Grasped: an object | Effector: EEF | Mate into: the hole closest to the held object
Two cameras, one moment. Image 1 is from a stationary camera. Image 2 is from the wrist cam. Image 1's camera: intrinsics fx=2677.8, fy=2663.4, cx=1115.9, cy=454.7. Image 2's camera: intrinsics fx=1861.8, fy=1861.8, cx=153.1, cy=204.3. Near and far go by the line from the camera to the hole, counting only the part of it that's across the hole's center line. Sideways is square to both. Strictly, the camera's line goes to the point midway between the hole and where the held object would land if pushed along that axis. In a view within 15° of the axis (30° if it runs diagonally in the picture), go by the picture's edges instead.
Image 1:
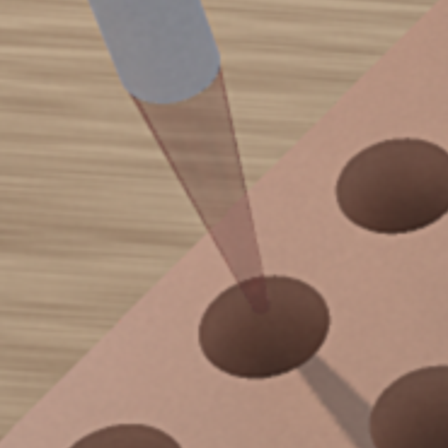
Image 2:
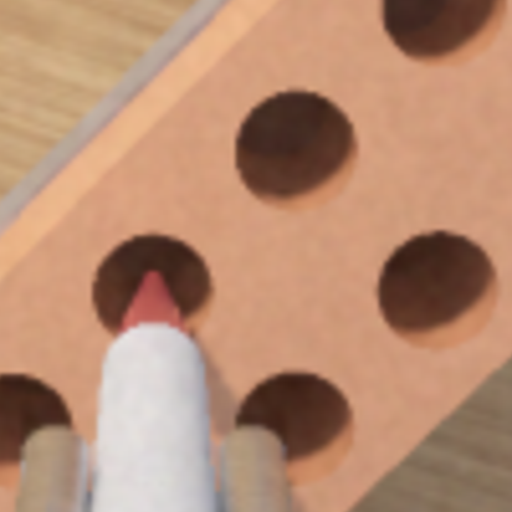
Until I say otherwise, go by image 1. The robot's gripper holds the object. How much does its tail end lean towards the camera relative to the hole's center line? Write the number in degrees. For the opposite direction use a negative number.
0.0
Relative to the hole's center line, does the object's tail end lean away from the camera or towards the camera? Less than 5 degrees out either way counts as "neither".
neither
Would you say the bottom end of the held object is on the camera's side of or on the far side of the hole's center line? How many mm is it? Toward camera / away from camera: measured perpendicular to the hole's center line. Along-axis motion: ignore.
far side, 2 mm
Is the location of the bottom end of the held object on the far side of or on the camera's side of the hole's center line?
far side
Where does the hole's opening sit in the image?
[264, 326]
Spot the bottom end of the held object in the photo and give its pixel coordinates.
[261, 307]
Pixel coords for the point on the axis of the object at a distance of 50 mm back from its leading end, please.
[164, 50]
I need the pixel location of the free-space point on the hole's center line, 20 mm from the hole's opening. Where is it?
[228, 232]
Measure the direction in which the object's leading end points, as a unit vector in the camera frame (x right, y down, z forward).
[-0.04, 0.55, 0.84]
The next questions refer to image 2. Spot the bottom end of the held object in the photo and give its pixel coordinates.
[153, 278]
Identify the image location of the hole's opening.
[153, 293]
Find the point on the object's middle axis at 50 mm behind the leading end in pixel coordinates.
[153, 379]
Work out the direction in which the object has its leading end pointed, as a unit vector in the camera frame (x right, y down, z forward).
[0.00, -0.19, 0.98]
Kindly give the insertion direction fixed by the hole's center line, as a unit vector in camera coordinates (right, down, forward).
[0.00, -0.19, 0.98]
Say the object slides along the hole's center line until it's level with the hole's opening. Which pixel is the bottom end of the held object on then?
[153, 276]
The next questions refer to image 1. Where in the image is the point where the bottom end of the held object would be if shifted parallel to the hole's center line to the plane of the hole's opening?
[263, 312]
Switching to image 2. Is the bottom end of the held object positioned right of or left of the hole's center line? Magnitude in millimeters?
0 mm
